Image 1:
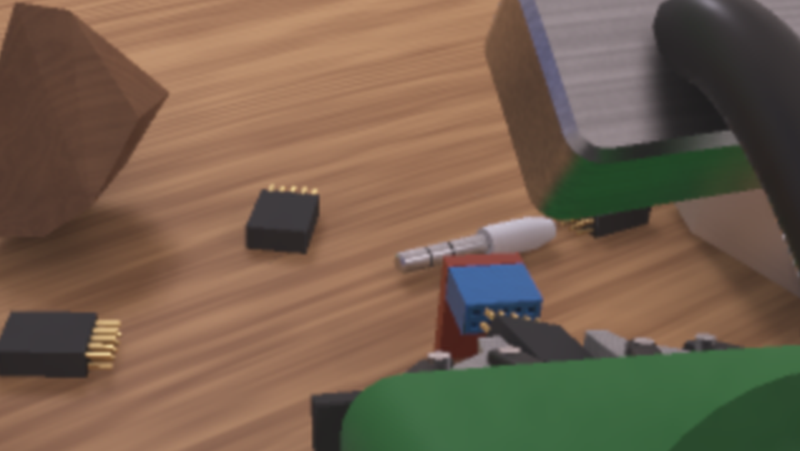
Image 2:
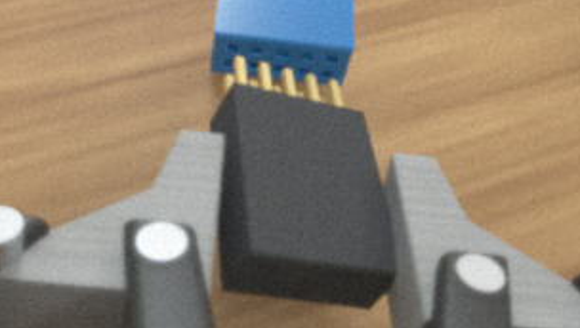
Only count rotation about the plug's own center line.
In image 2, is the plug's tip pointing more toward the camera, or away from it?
Away
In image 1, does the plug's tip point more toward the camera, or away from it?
Away
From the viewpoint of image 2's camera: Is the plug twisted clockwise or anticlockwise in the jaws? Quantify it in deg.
Clockwise, 17 degrees
